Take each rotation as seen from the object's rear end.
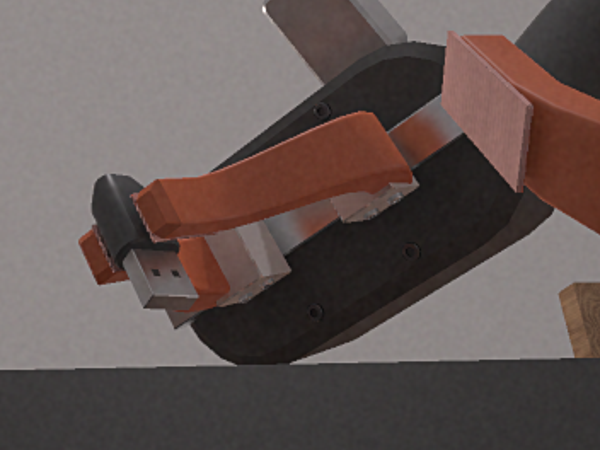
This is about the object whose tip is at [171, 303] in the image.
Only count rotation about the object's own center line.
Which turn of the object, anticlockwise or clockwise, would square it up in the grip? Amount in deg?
Anticlockwise, 11 deg

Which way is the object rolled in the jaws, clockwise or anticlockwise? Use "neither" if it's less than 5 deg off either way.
Clockwise

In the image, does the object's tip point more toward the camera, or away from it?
Toward
